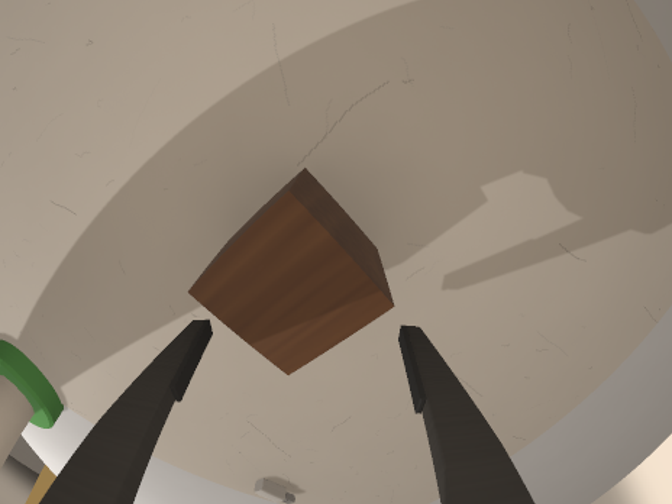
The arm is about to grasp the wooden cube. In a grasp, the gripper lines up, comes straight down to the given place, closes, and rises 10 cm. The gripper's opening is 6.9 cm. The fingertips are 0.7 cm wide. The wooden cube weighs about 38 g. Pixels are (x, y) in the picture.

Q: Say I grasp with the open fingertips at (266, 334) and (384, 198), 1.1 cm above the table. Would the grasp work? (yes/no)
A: yes
